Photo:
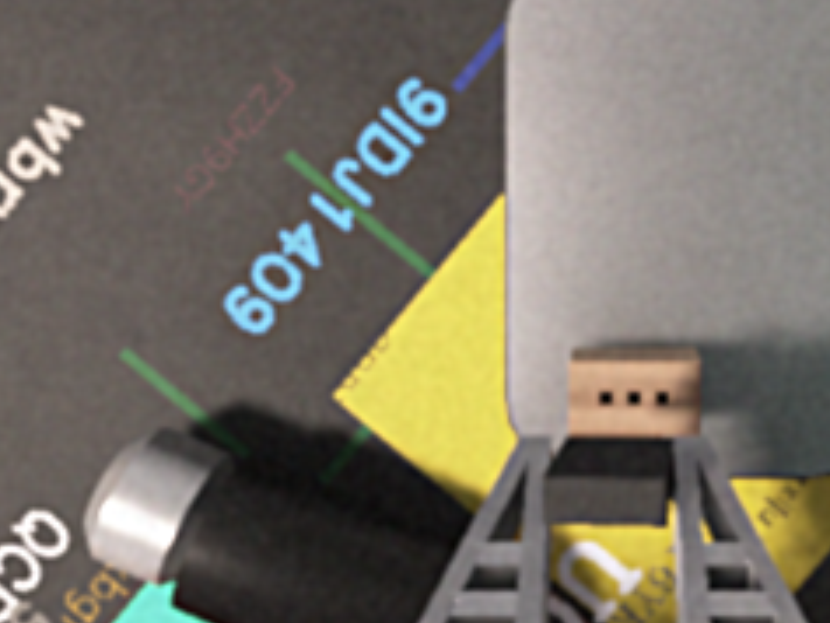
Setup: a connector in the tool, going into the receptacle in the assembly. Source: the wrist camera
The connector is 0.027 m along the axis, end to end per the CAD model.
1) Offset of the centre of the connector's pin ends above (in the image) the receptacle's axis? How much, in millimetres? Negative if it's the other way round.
-2
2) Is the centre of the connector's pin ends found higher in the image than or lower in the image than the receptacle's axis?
Lower
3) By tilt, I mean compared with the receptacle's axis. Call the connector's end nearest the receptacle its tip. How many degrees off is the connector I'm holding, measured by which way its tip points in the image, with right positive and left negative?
5°
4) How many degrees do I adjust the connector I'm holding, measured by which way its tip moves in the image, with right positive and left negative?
-5°
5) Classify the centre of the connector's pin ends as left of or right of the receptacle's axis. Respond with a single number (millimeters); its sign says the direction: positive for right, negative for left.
-1
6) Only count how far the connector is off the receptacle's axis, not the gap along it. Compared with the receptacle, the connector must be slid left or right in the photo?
Right
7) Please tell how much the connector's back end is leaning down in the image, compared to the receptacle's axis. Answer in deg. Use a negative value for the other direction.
-3
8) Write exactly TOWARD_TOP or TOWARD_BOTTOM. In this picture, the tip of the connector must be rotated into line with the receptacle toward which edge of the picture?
TOWARD_TOP
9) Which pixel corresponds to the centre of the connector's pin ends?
(626, 440)
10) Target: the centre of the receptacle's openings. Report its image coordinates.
(635, 398)
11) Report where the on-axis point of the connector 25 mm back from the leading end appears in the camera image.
(606, 497)
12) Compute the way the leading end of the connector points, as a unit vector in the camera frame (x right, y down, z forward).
[0.09, 0.03, 1.00]
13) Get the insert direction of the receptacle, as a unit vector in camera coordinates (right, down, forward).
[0.00, -0.02, 1.00]
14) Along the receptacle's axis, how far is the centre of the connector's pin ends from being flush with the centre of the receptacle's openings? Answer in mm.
Unclear when looking along the axis: probably 1 to 17 mm. A side view would help.
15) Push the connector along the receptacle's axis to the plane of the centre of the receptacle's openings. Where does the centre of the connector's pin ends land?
(625, 417)
